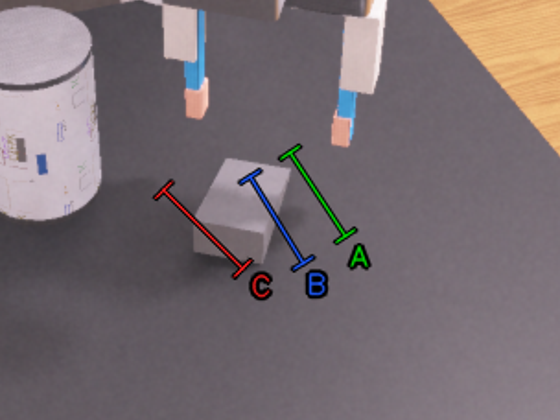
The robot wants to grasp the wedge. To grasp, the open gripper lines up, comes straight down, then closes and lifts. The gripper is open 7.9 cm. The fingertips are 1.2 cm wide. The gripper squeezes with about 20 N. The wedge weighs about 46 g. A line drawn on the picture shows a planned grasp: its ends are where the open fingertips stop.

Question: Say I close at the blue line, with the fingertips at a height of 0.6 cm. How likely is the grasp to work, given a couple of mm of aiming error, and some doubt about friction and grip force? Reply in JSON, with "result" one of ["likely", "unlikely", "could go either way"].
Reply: {"result": "unlikely"}
